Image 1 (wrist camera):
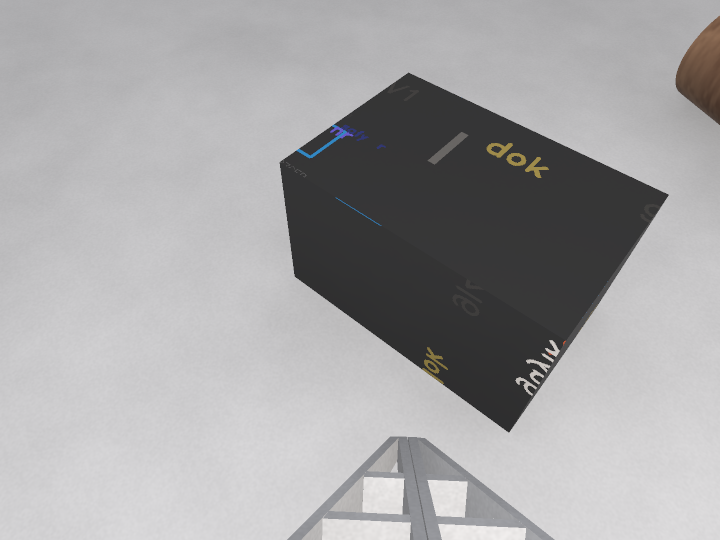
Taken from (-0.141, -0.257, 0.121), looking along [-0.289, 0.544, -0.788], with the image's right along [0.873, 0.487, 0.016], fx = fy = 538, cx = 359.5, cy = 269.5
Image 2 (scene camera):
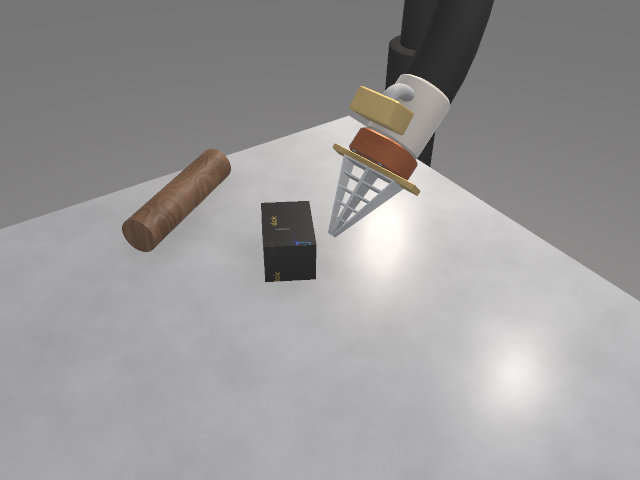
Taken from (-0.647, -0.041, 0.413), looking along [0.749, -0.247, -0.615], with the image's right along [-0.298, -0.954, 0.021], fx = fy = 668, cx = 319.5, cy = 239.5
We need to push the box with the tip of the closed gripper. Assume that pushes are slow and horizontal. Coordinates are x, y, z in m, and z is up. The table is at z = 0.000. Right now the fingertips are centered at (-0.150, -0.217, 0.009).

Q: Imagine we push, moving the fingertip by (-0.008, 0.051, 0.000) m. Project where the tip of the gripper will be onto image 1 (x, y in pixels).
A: (465, 268)

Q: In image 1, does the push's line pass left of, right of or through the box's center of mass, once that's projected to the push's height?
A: Right of it

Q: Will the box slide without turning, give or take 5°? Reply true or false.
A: false
